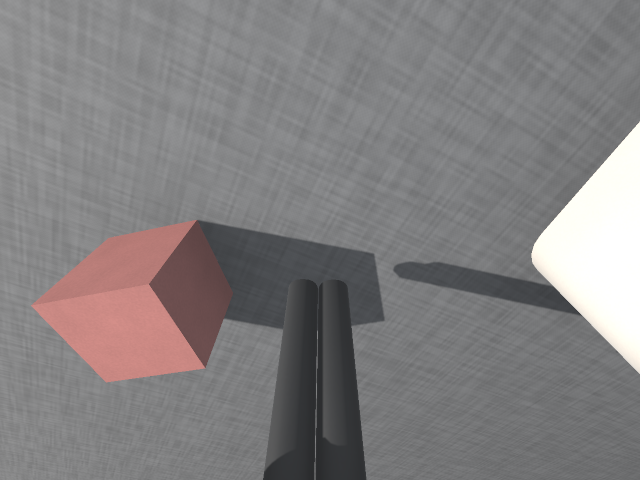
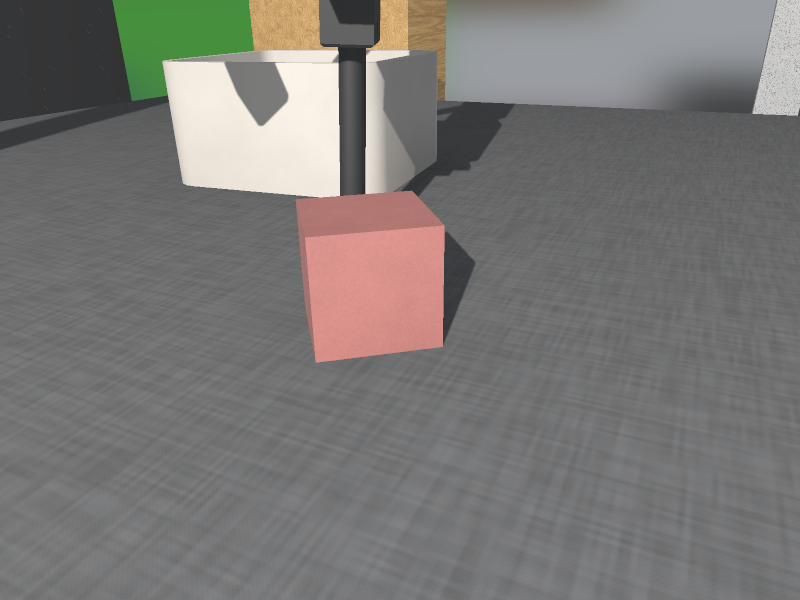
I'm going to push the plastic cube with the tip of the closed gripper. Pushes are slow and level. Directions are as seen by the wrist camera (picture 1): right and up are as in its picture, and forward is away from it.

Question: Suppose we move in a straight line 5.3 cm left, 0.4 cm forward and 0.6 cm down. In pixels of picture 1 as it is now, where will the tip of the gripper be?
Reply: (177, 300)

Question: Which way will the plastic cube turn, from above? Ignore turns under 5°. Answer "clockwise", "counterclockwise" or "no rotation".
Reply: no rotation

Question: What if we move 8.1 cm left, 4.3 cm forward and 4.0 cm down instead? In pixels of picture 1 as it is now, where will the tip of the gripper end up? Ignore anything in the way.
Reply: (159, 352)

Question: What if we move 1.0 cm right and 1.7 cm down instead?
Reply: (347, 332)

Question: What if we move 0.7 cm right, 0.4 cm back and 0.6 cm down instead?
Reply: (338, 305)

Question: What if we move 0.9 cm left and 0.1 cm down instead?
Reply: (293, 289)

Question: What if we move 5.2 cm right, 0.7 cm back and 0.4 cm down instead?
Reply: (471, 301)
